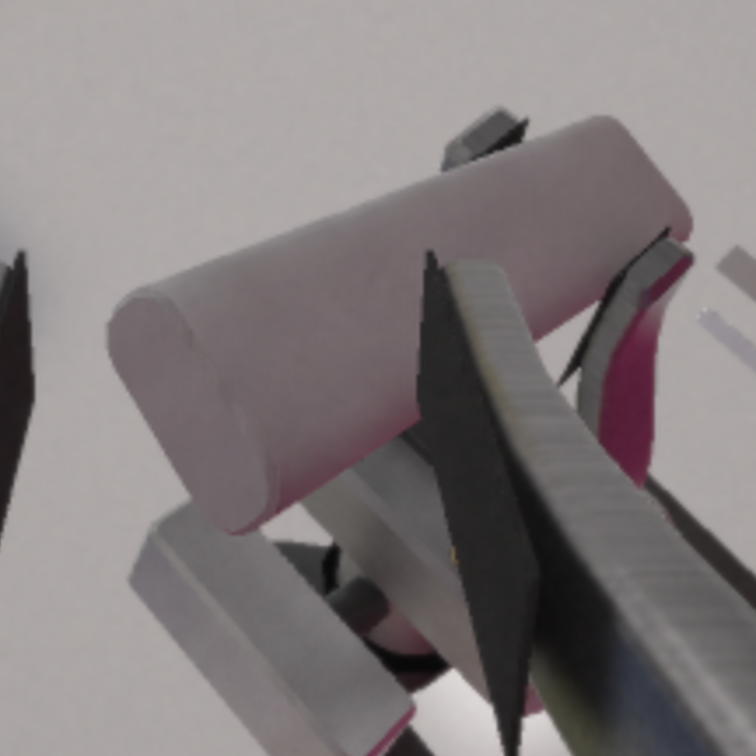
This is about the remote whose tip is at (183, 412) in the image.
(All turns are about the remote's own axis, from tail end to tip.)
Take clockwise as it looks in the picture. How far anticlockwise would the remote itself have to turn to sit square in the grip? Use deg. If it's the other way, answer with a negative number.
+16.4
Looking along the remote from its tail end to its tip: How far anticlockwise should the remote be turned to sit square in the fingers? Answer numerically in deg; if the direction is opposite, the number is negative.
-16.4
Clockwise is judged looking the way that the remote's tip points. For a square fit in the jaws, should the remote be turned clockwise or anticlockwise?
clockwise
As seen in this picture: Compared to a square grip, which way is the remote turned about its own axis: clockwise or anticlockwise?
clockwise
